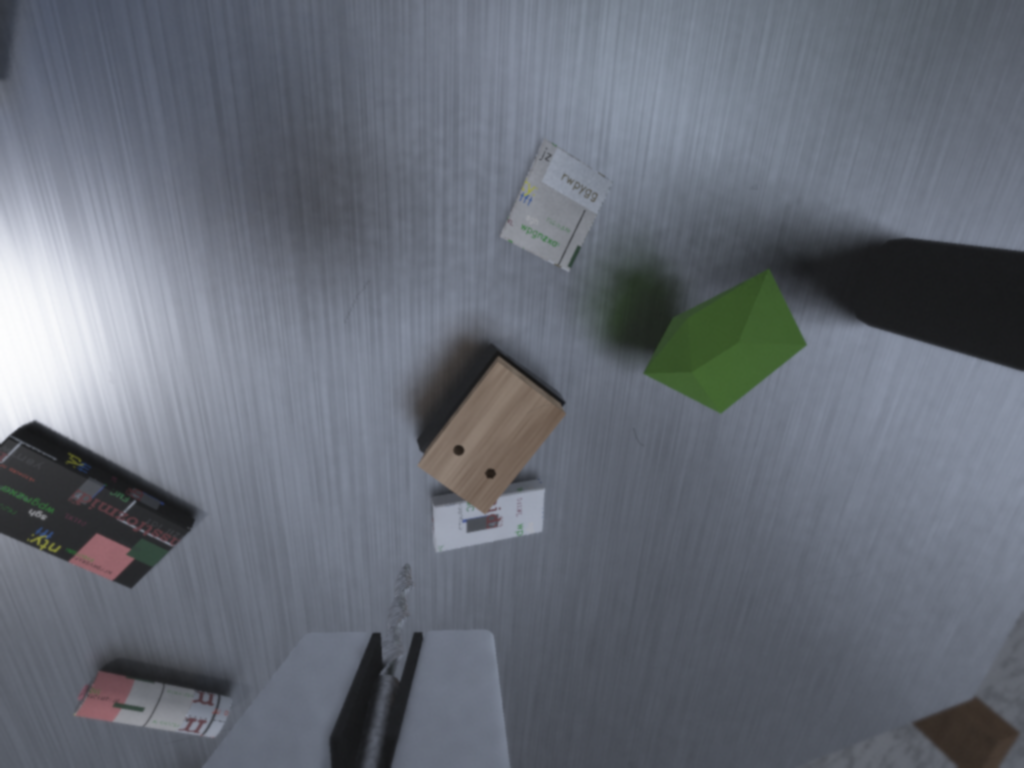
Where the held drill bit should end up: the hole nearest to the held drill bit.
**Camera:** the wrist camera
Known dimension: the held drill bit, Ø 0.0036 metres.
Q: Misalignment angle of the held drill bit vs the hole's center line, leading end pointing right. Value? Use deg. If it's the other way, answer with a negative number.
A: -5.2
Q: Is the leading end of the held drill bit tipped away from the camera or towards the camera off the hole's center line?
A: Away
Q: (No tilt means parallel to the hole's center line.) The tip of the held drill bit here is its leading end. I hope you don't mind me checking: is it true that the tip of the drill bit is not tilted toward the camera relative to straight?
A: Yes
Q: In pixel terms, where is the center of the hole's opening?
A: [458, 450]
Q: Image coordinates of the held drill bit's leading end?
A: [407, 572]
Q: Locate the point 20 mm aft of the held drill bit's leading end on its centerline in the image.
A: [394, 642]
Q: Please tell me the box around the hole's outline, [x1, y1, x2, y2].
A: [453, 444, 464, 455]
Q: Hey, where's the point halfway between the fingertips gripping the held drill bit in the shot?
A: [399, 661]
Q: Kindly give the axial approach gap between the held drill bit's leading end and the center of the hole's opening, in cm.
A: 8.05
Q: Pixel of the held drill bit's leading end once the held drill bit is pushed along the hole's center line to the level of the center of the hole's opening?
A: [452, 449]
